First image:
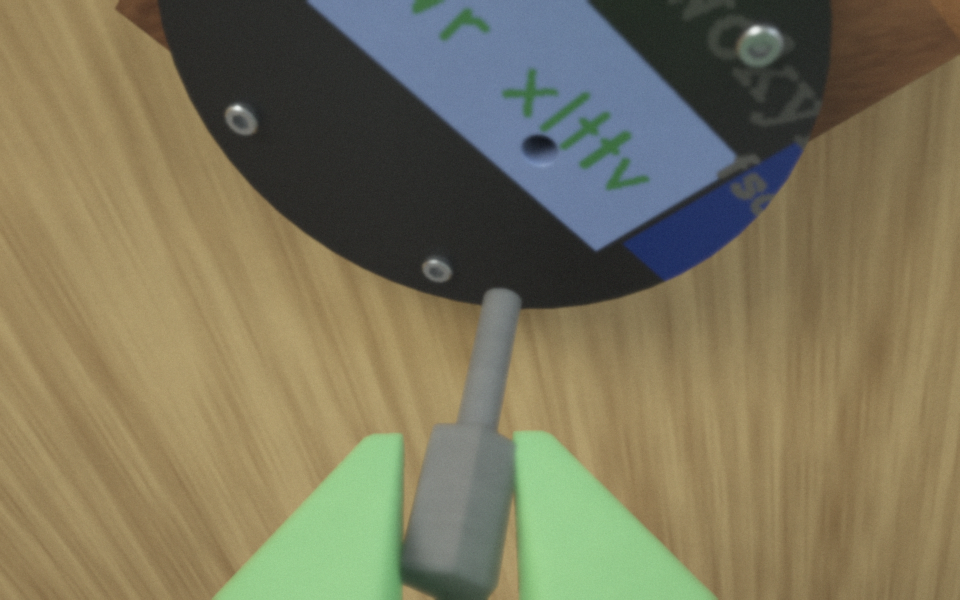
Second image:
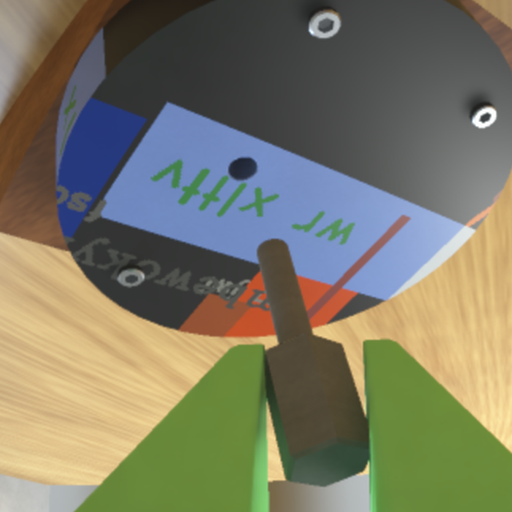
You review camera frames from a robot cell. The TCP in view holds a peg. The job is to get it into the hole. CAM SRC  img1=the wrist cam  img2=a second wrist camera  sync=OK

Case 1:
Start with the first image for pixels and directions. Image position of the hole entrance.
[539, 150]

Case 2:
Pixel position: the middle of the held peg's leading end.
[502, 300]

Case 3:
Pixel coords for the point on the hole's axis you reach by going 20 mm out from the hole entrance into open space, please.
[511, 250]

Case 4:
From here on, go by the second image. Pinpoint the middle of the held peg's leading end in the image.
[272, 250]

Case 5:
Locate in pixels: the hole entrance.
[242, 168]

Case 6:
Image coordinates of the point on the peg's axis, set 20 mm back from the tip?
[301, 361]

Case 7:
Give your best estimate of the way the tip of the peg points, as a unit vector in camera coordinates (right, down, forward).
[-0.23, -0.65, 0.73]

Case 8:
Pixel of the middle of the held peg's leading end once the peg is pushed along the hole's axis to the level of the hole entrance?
[240, 145]

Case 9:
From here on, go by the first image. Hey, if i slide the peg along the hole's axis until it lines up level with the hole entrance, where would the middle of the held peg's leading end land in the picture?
[535, 180]

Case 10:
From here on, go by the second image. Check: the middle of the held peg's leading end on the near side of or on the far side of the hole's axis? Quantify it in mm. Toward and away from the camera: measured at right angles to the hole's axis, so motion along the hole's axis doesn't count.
5.2 mm to the near side

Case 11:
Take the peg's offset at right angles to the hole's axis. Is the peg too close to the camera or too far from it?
Too close

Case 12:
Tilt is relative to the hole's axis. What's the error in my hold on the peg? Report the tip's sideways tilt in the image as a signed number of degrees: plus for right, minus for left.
2°

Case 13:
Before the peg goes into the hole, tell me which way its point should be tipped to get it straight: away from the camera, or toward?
Toward
